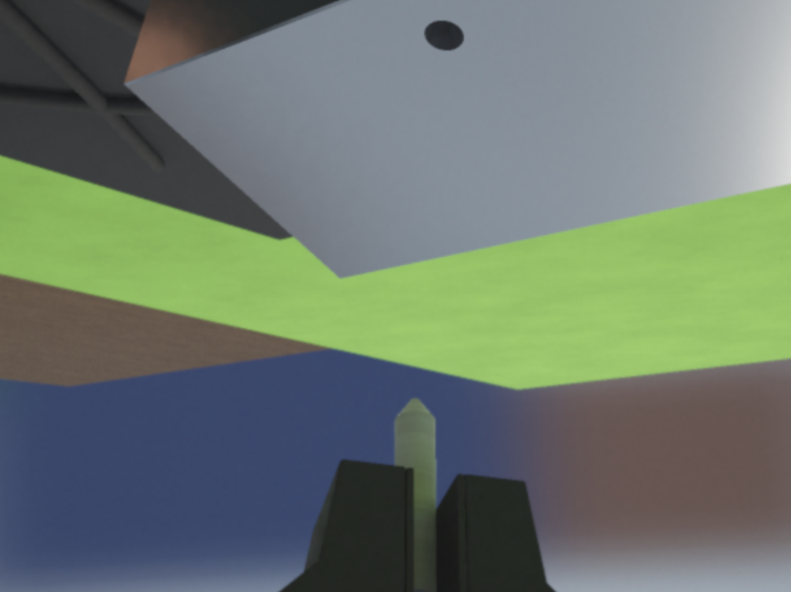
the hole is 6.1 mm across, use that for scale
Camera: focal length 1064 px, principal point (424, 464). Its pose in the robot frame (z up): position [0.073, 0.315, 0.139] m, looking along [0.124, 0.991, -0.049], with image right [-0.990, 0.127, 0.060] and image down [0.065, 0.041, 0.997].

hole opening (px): (444, 35)
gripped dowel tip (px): (415, 400)
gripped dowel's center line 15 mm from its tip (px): (415, 501)
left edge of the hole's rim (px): (424, 31)
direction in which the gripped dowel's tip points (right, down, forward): [0.00, -0.88, 0.48]
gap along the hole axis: 60.7 mm
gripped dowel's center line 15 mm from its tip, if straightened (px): (397, 506)
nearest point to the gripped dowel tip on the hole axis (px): (378, 391)
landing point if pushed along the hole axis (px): (475, 44)
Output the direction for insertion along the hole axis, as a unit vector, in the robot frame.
[-0.16, 0.34, -0.92]
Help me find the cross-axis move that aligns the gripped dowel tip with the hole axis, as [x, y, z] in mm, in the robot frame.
[4.6, -1.4, -1.3]
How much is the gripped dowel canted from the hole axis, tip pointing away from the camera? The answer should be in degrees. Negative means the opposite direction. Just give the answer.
8
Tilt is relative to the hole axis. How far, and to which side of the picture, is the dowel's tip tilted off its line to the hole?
8° to the left
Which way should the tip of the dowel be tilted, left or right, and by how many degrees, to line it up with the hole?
Right, 8 degrees
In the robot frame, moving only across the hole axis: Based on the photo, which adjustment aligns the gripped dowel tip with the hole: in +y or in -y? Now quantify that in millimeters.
-y, 1.4 mm
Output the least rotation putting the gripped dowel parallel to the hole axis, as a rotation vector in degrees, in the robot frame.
[-6, 9, 4]
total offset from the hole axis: 5.0 mm
